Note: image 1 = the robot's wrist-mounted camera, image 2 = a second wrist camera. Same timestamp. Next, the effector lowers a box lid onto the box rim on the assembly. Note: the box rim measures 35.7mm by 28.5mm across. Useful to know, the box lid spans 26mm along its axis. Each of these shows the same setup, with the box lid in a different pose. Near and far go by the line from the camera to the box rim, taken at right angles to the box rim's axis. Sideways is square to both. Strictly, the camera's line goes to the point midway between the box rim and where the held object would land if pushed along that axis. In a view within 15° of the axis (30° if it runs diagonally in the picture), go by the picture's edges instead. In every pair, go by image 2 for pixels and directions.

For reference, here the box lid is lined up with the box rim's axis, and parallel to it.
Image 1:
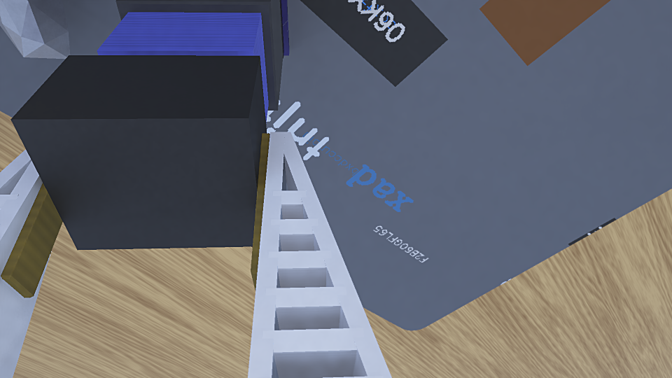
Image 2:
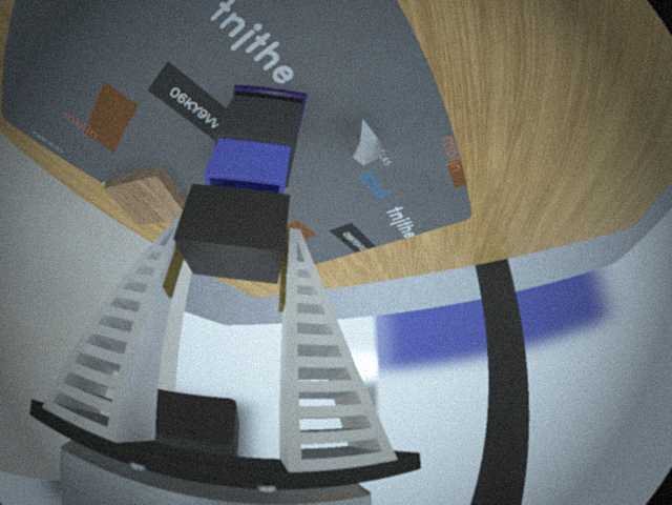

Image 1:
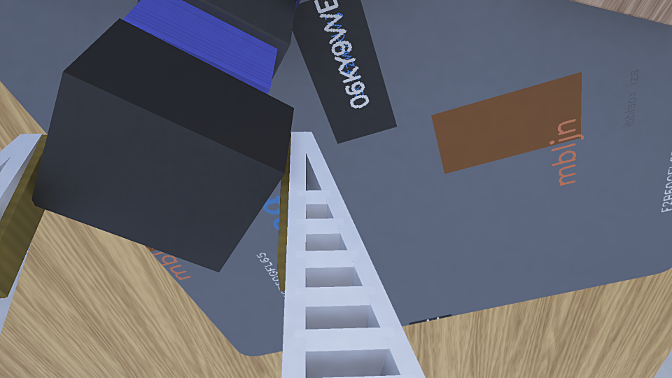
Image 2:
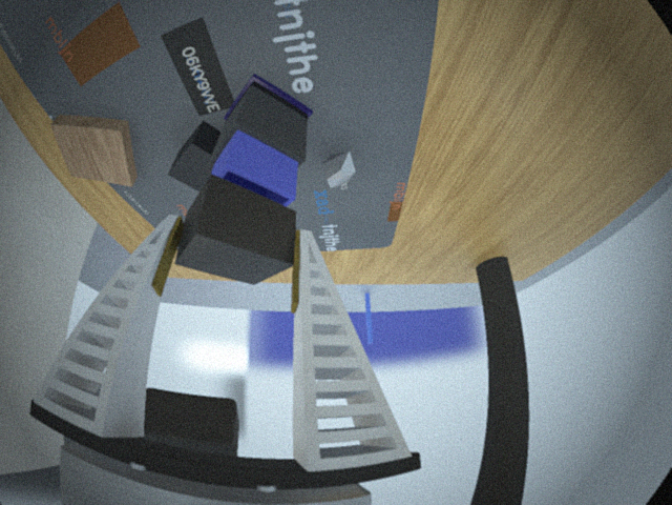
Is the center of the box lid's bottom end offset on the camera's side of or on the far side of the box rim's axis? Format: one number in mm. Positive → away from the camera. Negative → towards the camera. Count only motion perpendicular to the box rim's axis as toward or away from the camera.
0

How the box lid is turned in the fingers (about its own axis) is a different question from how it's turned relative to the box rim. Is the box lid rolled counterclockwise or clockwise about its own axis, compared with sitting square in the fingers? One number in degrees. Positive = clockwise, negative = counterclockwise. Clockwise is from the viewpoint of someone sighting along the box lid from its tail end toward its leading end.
30

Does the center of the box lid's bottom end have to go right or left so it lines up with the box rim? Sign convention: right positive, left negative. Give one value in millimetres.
3

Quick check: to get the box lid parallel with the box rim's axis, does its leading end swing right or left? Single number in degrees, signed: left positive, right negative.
-1

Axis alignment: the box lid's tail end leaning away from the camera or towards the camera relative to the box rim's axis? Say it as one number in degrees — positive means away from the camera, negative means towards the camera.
1

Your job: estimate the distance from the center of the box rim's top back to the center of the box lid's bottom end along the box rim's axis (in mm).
8

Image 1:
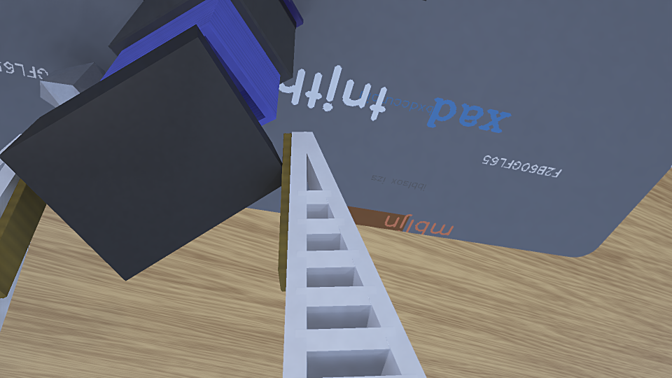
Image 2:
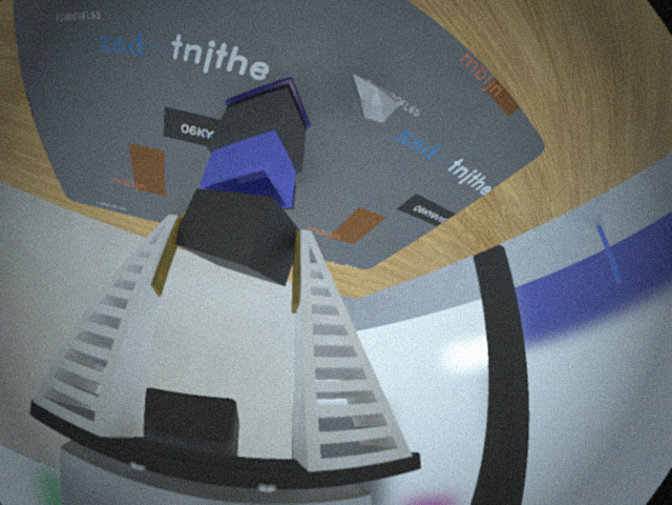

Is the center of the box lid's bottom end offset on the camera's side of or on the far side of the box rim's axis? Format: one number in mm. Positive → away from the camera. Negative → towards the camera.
-2

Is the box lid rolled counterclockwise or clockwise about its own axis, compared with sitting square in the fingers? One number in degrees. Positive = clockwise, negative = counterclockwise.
-28

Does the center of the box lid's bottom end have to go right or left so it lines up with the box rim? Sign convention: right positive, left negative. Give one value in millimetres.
-3

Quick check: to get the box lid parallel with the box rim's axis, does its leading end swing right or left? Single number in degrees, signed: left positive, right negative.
11

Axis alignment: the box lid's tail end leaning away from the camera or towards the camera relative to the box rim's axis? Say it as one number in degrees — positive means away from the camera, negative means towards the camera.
18

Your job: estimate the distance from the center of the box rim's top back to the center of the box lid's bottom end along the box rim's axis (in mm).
9

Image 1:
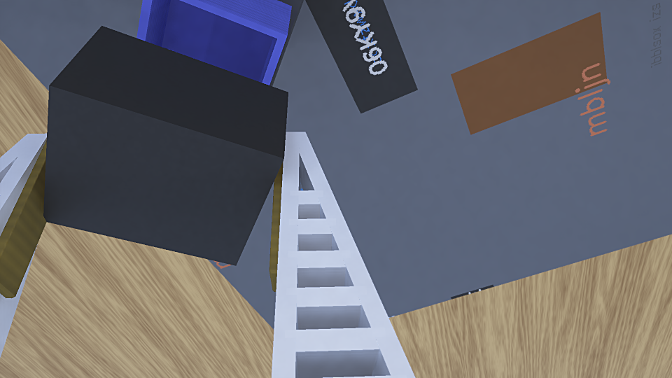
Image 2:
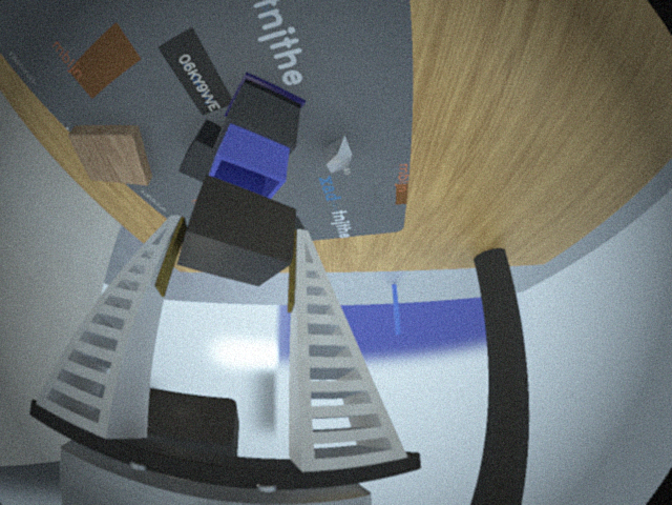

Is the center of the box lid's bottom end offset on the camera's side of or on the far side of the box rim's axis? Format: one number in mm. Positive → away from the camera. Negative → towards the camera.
-7

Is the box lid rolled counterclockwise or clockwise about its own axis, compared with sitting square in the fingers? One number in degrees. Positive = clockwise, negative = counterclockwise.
22

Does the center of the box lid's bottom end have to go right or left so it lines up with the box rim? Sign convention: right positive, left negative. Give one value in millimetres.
-1

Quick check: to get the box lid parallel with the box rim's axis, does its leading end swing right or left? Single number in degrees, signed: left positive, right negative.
1

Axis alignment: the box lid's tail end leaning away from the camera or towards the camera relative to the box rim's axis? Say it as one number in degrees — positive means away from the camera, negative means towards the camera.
-2

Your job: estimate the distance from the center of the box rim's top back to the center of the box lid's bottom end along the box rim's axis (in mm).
21
